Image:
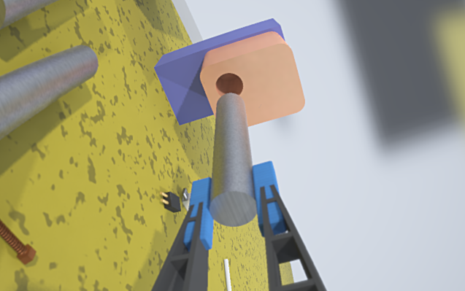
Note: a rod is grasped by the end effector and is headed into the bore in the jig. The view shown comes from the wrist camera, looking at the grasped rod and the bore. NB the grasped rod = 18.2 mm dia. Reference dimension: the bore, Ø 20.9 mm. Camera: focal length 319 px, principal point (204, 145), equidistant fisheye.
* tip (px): (230, 106)
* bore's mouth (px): (229, 86)
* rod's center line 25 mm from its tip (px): (231, 124)
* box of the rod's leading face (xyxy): [216, 93, 244, 119]
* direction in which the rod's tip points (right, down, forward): [0.06, -0.51, 0.86]
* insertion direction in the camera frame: [0.06, -0.51, 0.86]
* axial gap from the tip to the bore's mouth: 39.7 mm
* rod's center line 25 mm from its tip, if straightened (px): (231, 124)
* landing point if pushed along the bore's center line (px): (229, 85)
